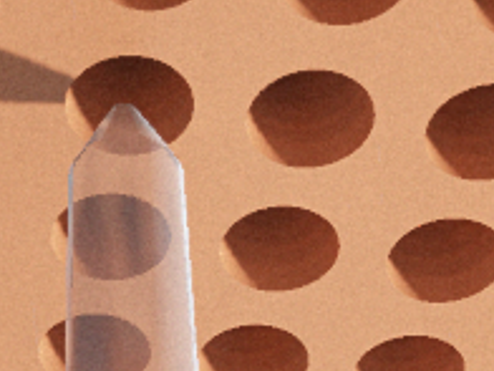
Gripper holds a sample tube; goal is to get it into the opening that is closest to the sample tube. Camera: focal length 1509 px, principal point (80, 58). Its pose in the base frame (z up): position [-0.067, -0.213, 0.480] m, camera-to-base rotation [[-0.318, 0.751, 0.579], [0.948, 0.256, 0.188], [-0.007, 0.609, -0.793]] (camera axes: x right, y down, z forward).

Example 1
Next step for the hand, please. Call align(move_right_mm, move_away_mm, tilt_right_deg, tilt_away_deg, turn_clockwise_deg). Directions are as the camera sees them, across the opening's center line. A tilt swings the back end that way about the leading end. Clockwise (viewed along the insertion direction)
align(0.7, 0.8, 0, 0, 0)
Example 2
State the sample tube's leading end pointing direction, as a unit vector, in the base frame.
[0.01, 0.00, -1.00]
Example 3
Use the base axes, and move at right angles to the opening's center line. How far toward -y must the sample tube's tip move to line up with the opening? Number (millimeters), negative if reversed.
-1
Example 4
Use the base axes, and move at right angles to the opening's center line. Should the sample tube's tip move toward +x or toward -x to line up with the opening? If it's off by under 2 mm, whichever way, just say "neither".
neither
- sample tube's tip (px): (123, 113)
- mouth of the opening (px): (129, 106)
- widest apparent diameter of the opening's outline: 129 px
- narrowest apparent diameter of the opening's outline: 99 px
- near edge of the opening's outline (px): (128, 55)
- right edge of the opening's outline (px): (194, 104)
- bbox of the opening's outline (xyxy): [65, 55, 194, 155]
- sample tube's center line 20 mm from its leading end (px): (127, 235)
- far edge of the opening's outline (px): (130, 155)
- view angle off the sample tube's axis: 39.1°
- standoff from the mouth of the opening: 2 mm
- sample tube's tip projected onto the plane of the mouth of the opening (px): (123, 101)
